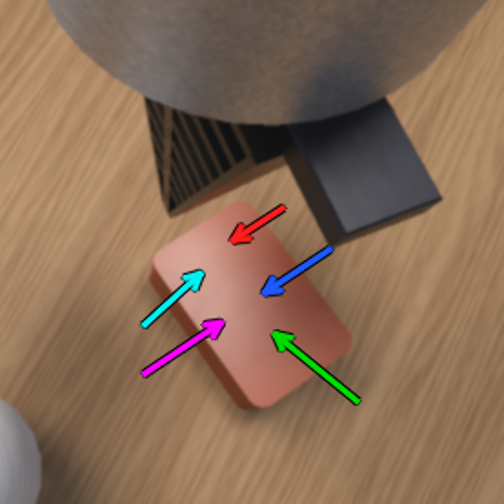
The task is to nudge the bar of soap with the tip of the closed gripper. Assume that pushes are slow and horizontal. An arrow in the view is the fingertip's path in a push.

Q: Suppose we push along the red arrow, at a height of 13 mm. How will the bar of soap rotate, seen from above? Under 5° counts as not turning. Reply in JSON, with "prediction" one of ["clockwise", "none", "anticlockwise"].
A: {"prediction": "anticlockwise"}
